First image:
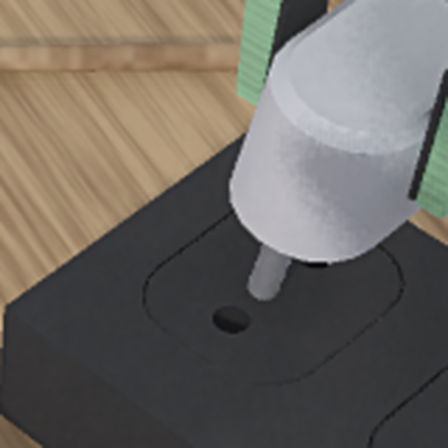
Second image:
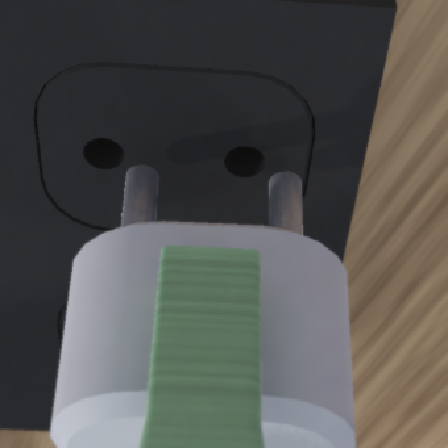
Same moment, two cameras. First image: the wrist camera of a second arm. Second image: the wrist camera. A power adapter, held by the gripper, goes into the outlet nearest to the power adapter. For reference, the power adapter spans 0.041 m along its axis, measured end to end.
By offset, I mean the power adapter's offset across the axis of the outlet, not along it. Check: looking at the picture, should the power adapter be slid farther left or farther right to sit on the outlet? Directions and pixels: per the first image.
Farther left

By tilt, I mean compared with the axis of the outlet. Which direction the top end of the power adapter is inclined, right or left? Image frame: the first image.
It is inclined to the right.

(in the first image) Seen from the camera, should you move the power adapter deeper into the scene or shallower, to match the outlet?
Shallower

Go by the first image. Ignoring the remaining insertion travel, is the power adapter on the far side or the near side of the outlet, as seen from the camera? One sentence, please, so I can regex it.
It is on the far side.

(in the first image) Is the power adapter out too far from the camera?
Yes

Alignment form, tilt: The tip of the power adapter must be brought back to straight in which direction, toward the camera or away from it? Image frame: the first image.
The tip must be brought back 3° toward the camera.

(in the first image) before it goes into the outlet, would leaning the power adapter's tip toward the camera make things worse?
no
